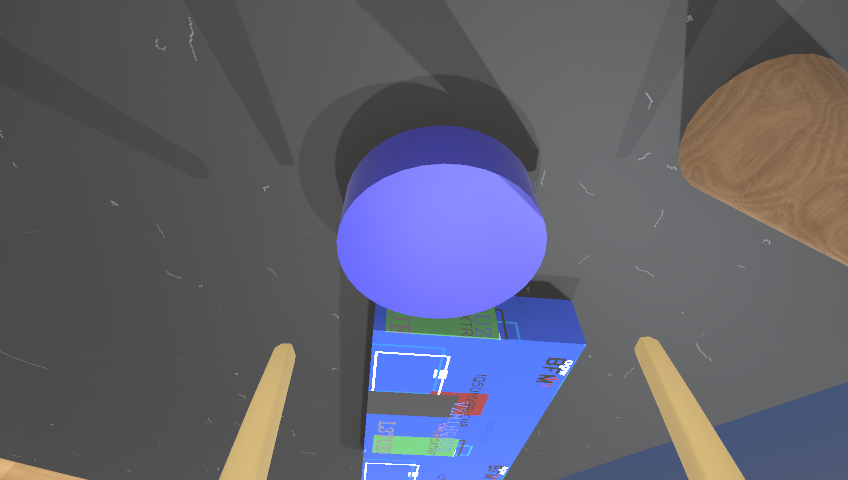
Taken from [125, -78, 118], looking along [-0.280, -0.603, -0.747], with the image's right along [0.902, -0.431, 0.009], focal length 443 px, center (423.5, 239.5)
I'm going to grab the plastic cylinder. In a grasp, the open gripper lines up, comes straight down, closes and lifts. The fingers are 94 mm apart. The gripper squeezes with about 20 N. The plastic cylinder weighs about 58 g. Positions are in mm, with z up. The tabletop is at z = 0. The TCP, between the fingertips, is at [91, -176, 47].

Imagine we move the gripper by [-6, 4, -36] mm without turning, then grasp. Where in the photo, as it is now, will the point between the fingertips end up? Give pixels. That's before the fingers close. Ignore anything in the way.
[436, 255]

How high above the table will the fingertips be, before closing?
12 mm

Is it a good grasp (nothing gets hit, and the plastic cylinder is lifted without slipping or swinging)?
Yes.
